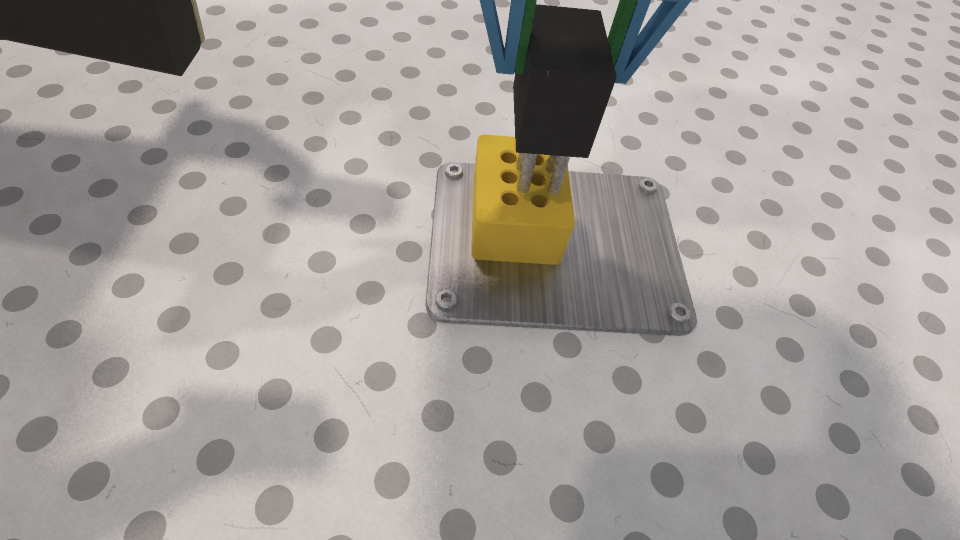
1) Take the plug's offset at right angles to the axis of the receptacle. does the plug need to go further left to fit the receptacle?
yes
